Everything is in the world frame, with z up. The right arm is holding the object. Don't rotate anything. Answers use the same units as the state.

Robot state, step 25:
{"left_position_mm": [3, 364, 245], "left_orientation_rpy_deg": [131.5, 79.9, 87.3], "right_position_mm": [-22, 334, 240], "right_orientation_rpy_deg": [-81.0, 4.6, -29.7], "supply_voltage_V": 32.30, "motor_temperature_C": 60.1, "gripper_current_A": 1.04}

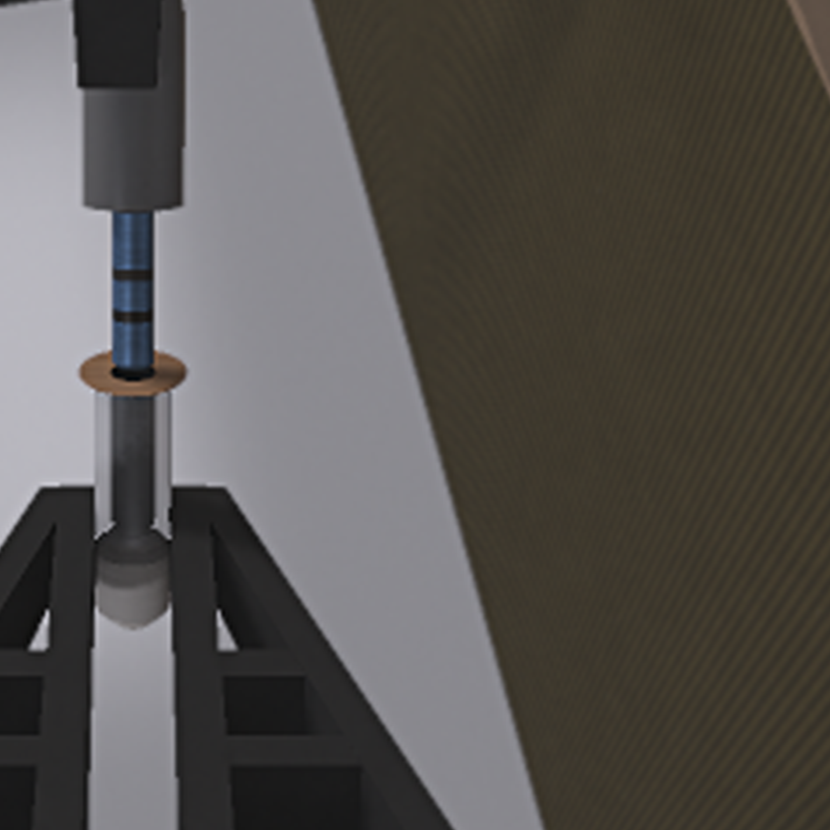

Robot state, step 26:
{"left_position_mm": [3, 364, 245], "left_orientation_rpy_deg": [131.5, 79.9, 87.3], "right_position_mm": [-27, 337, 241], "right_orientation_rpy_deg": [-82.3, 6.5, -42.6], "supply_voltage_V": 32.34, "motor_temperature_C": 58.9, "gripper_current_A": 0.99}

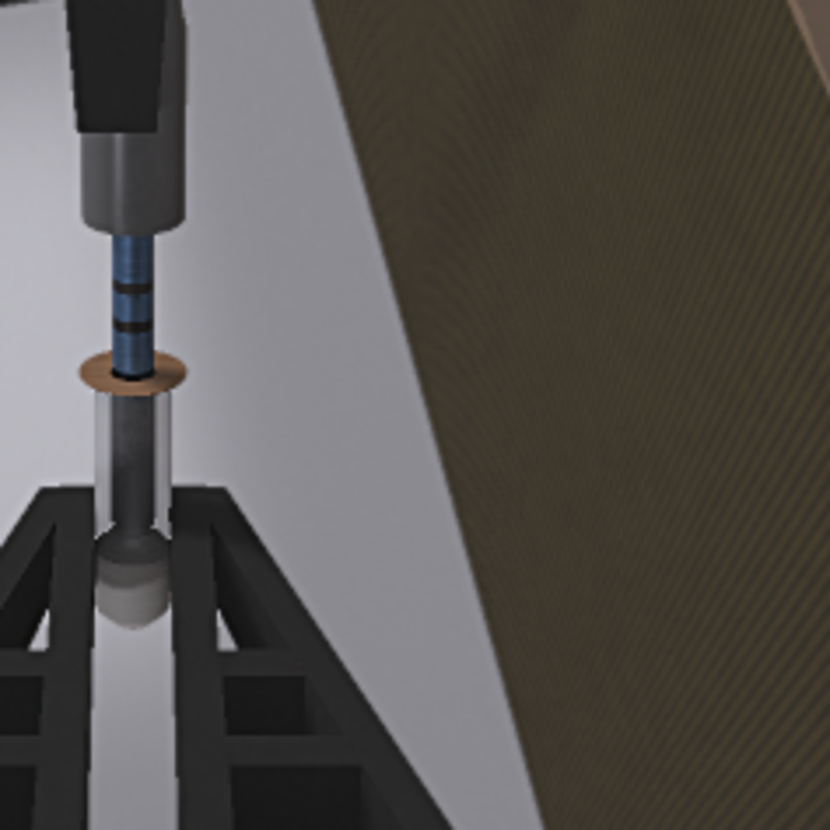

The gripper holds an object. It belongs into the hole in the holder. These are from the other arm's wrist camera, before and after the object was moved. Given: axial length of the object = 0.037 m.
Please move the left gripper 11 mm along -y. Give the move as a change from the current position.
[0, -11, 0]
